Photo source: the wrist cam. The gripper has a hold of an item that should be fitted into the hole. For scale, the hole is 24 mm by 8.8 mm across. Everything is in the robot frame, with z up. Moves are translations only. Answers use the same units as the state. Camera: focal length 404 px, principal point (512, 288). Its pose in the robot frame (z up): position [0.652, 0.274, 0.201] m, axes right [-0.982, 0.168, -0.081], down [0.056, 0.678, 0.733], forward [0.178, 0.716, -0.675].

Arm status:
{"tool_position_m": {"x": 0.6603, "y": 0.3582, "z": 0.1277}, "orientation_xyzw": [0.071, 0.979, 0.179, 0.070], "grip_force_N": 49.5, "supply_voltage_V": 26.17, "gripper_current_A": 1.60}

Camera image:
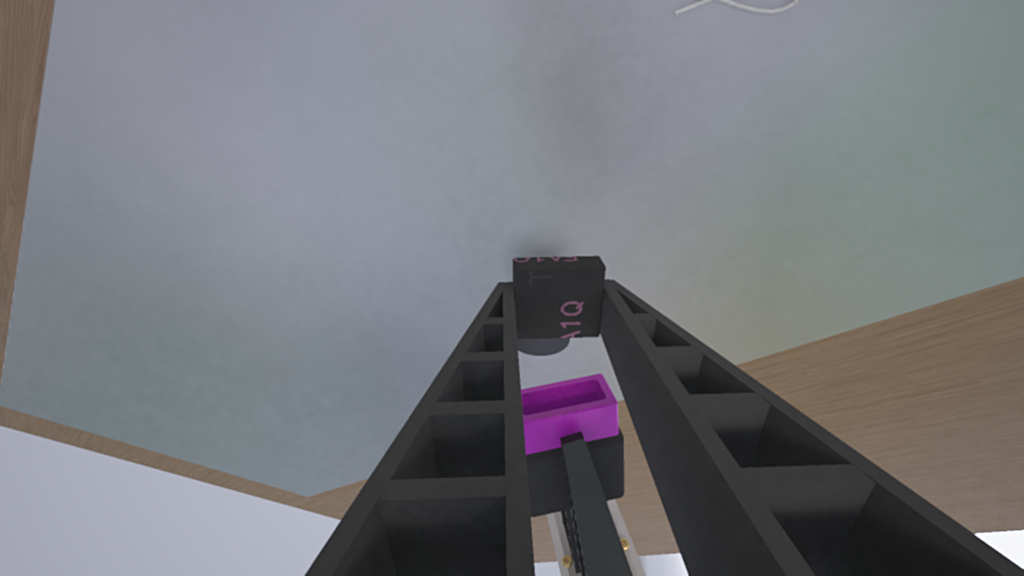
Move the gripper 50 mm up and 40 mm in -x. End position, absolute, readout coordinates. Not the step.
{"x": 0.6203, "y": 0.3582, "z": 0.1777}

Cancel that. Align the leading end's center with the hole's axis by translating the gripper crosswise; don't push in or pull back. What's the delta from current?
{"x": -0.0004, "y": -0.0019, "z": 0.0054}
